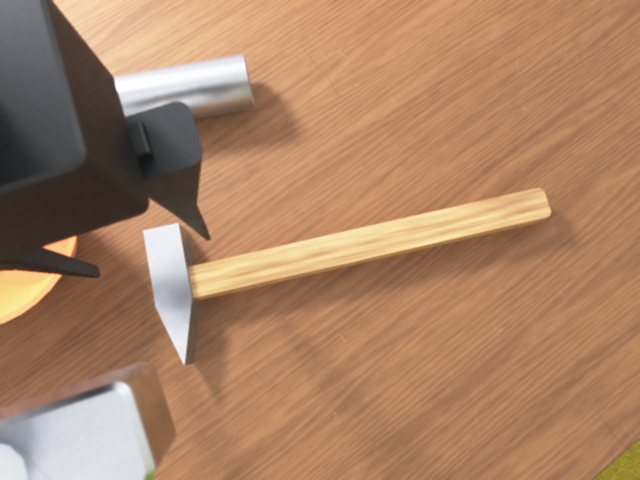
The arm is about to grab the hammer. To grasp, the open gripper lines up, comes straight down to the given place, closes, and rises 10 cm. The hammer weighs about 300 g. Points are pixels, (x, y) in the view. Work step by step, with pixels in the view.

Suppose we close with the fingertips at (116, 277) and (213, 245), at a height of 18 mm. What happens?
Way in: clear.
The fingers overlap it by 4 mm from their tips.
Width at the pads: 22 mm
Once gripped, the pads press on it about 5° from head-on.
Weight: about 300 g
Center of mass: (205, 276), 23 mm horizontally from the middle of where it's gripped
The pads can hold that.
Answer: It's held firmly, and lifts cleanly.
